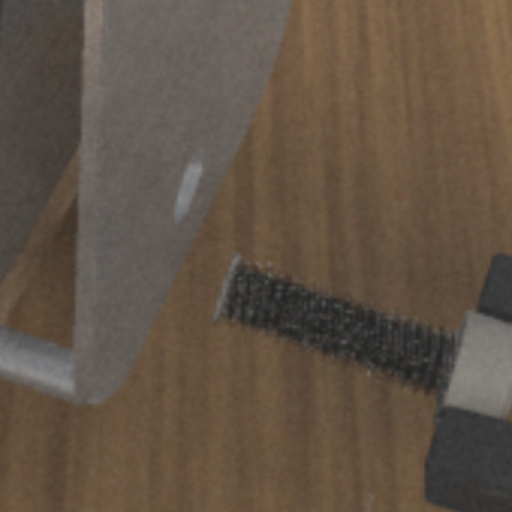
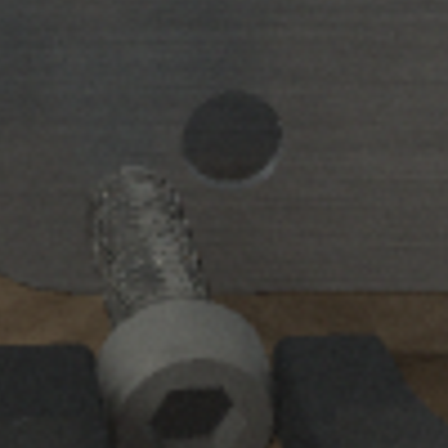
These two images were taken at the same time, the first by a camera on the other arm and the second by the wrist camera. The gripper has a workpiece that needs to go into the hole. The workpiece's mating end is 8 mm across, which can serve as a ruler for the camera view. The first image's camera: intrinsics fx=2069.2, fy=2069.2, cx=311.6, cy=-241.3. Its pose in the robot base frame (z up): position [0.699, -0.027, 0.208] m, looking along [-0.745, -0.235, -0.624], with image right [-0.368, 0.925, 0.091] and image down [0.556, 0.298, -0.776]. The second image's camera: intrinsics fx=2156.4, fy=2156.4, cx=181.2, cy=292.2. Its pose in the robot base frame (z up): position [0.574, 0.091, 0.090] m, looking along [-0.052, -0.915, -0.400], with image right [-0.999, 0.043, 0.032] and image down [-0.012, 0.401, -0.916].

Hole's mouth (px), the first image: (189, 185)
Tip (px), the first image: (223, 287)
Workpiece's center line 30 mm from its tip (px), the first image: (492, 381)
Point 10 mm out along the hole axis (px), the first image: (275, 213)
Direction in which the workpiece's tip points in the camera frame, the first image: [-0.95, -0.31, 0.08]
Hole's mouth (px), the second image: (233, 141)
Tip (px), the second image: (131, 209)
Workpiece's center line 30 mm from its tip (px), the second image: (189, 410)
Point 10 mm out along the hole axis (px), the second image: (248, 184)
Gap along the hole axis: 8 mm
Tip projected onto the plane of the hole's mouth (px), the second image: (124, 176)
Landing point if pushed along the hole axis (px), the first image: (157, 264)
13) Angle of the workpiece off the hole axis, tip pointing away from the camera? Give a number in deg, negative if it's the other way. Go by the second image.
-7
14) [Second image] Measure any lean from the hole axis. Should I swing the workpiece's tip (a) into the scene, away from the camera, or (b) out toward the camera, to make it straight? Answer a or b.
a
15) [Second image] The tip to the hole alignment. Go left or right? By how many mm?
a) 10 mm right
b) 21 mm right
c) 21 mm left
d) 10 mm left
a
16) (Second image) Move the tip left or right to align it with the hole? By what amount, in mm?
Right, 10 mm
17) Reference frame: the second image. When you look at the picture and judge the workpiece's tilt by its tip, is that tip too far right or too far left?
The tip is too far left.
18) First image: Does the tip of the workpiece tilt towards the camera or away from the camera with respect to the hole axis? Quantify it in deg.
Towards, 7°
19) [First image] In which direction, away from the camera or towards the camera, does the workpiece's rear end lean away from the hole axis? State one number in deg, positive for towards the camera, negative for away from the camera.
-7
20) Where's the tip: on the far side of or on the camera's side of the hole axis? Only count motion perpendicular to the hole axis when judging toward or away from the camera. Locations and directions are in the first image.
Camera's side
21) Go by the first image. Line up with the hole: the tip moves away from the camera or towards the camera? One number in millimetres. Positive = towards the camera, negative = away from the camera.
-3
